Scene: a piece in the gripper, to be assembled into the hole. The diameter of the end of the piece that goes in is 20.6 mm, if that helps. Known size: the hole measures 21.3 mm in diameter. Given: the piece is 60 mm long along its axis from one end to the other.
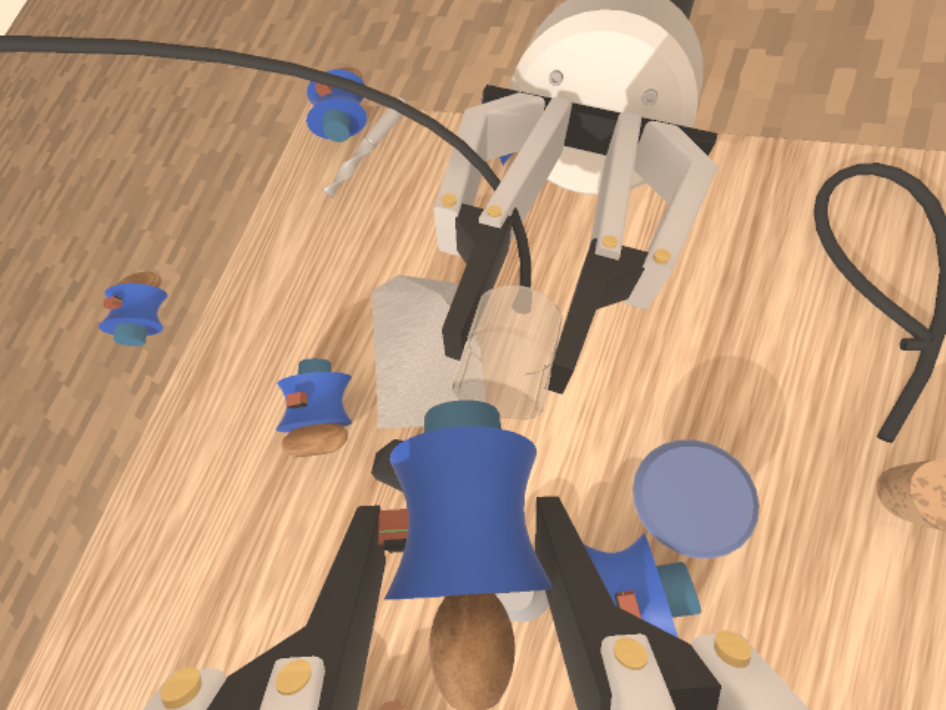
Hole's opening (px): (496, 400)
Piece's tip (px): (462, 414)
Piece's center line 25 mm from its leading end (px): (466, 511)
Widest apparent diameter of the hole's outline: 80 px
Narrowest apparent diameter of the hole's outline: 29 px
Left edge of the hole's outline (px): (458, 389)
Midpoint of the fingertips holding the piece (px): (460, 530)
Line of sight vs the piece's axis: 68.1°
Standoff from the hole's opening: 4.7 mm

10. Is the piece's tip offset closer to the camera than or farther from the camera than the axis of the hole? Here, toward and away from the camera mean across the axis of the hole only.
Farther

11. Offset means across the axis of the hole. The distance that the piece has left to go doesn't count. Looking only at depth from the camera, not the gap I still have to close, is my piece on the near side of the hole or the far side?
It's on the far side.

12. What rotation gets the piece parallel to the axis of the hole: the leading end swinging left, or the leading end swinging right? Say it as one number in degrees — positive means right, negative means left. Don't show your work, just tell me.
18.4

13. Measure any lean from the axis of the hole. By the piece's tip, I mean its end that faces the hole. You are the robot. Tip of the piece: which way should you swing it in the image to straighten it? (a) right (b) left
a

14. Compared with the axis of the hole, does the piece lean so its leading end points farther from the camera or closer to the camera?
Farther

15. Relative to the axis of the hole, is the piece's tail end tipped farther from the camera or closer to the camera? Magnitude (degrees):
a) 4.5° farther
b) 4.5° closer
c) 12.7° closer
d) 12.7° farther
b
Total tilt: 18.9°
